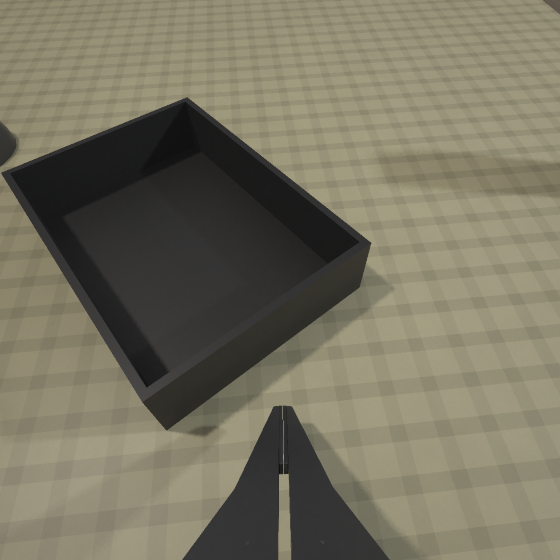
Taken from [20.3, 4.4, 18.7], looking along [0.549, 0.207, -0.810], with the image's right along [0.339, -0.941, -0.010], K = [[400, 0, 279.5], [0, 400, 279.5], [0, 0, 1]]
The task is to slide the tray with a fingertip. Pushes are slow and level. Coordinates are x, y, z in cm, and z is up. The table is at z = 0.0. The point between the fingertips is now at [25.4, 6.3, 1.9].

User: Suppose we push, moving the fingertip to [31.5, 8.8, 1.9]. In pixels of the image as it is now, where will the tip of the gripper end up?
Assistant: [276, 282]

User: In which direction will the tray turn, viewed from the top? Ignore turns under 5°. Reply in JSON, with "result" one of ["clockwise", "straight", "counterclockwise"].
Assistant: {"result": "counterclockwise"}

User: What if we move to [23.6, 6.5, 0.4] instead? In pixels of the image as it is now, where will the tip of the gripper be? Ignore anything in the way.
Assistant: [263, 458]

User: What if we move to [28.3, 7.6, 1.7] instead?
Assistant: [276, 342]
